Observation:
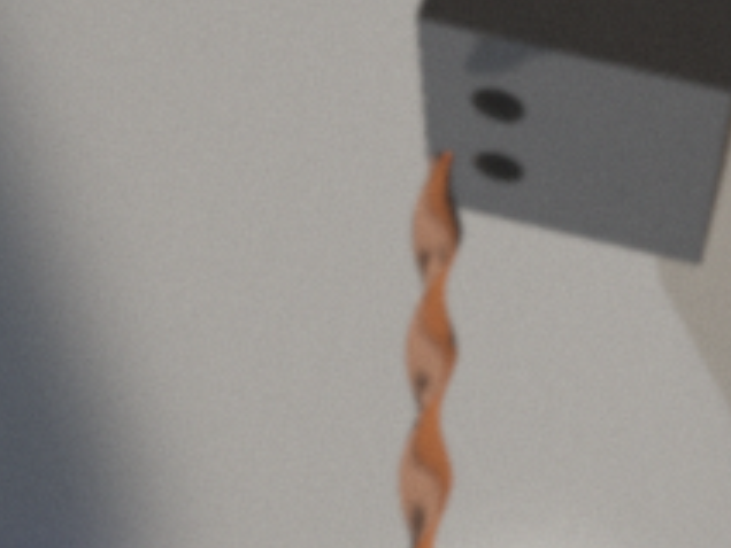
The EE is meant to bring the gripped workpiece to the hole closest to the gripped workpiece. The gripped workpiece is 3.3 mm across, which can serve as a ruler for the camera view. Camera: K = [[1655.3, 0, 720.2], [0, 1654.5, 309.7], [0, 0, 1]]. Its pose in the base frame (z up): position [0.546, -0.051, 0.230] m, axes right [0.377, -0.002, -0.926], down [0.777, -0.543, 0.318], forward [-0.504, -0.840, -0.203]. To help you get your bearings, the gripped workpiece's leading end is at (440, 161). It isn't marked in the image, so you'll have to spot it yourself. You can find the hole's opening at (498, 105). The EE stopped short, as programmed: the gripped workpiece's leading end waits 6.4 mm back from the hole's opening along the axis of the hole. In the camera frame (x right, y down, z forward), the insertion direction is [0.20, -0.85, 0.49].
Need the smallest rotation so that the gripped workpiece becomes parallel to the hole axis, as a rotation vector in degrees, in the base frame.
[-5, -13, 6]
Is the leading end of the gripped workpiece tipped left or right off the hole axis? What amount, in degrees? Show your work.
Leading end at (440, 161)
20 mm back along its center line: (427, 453)
If it were straight, that would be at (345, 431)
The difference has a component of 84.9 px right
At about 16.78 px/mm, that's 84.9 / 16.78 = 5.1 mm
Its back end leans asin(5.1 / 20) = 15° that way, so its leading end points left
=> left, 15°
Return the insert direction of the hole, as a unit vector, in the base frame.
[-0.83, 0.05, -0.56]
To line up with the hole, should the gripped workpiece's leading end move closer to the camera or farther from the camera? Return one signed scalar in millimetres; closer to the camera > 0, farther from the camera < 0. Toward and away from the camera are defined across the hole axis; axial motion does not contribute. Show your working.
Leading end at (440, 161), hole at (498, 105)
Gap along the axis ≈ 6.4 mm
Pushed straight in, it lands at (467, 85)
Its miss has a component of 8.0 px closer to the camera
Scale that way ≈ 8.25 px/mm
Offset = 8.0 / 8.25 = 1.0 mm
=> -1.0
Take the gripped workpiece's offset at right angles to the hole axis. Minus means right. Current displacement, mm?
2.4 mm
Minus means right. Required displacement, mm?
-2.4 mm
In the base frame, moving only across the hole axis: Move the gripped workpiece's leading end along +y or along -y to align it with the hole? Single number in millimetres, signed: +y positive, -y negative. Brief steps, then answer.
Move right ≈ 2.4 mm, along [0.51, -0.32, -0.79]
Move farther from the camera ≈ 1.0 mm, along [-0.22, -0.94, 0.24]
y: 2.4 × -0.32 + 1.0 × -0.94 = -1.7 mm
=> -1.7
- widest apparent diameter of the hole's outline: 55 px
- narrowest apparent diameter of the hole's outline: 30 px
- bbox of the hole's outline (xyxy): [472, 88, 524, 122]
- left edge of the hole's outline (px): (472, 96)
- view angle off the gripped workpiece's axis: 63°
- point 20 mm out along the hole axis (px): (412, 358)
